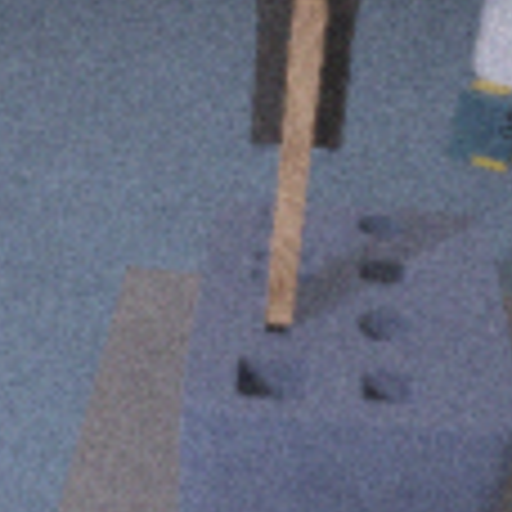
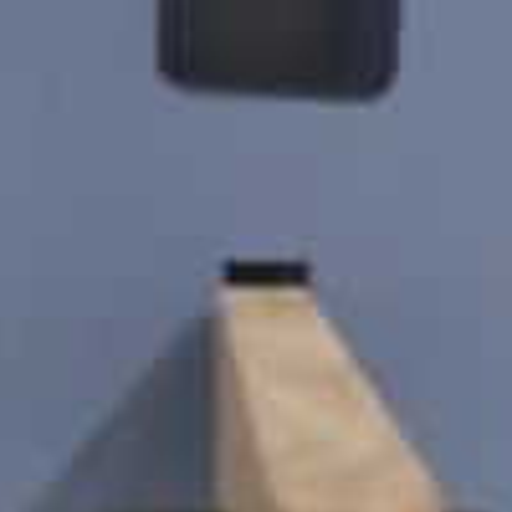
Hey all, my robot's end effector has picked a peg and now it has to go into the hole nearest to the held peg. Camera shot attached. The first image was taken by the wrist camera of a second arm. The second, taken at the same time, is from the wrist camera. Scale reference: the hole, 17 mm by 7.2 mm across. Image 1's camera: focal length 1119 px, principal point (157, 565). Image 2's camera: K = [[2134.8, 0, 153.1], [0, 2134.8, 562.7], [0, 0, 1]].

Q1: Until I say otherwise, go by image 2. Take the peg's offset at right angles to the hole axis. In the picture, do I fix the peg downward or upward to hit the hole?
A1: Fix it upward in the picture.
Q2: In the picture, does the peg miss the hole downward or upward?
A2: It misses downward in the picture.
